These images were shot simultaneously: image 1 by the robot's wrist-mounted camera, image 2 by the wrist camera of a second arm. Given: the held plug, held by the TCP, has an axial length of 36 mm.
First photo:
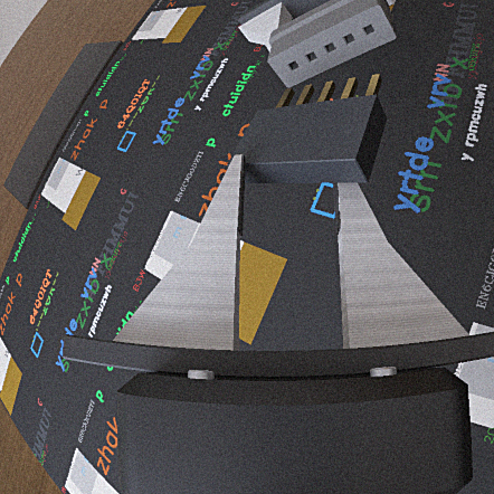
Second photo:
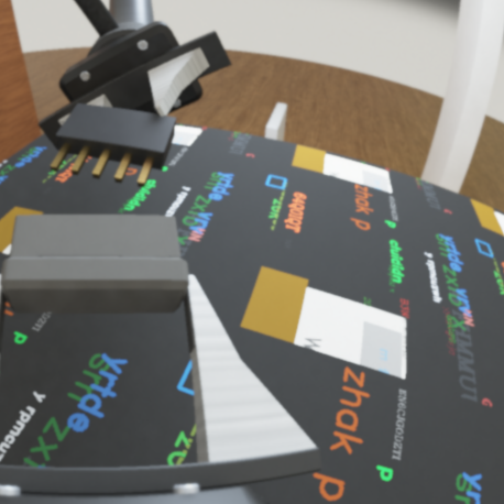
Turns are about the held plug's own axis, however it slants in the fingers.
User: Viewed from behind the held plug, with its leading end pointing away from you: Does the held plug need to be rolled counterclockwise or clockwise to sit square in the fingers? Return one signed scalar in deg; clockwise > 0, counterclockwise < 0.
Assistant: 30
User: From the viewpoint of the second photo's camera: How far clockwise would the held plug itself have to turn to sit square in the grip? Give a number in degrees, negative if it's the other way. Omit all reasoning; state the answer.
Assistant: -30
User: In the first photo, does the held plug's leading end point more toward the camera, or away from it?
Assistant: away
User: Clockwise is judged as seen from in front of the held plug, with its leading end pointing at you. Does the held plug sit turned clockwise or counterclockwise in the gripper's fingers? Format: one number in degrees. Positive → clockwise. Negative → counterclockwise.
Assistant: 30
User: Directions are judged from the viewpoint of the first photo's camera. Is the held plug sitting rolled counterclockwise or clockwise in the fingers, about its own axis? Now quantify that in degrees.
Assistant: counterclockwise, 30°
